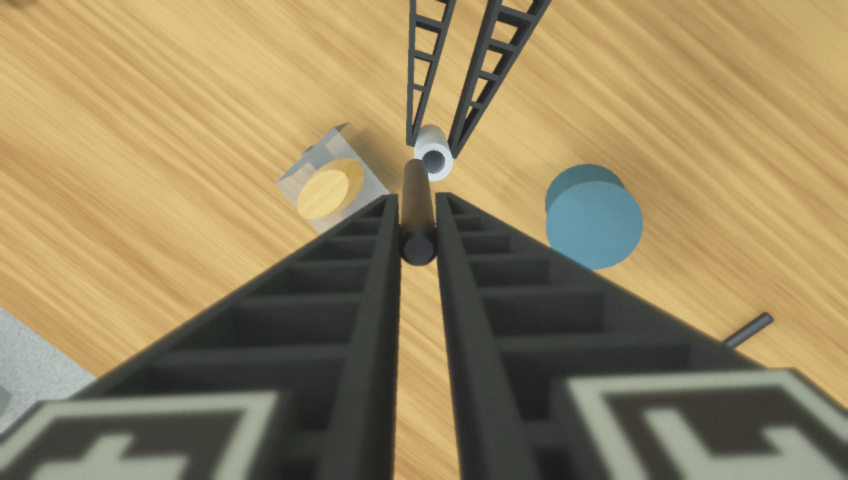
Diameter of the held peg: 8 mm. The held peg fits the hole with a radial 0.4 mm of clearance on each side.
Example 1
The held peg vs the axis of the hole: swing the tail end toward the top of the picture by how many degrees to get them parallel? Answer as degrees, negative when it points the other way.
-3
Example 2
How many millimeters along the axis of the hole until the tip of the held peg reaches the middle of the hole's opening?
Unclear when looking along the axis: probably 0 to 17 mm. A look from the side would help.
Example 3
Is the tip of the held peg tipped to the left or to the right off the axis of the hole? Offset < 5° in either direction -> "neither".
neither
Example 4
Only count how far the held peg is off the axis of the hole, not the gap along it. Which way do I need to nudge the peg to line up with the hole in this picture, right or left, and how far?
Right, 6.7 mm
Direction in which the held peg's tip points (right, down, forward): [-0.04, -0.32, 0.95]
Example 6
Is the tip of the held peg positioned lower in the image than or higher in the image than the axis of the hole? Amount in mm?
Higher, 0.1 mm
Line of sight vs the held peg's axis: 12°
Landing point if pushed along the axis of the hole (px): [415, 162]
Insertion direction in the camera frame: [-0.04, -0.37, 0.93]
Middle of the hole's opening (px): [433, 162]
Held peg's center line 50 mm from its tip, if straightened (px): [417, 219]
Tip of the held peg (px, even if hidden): [415, 169]
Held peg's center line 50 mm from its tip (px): [417, 209]
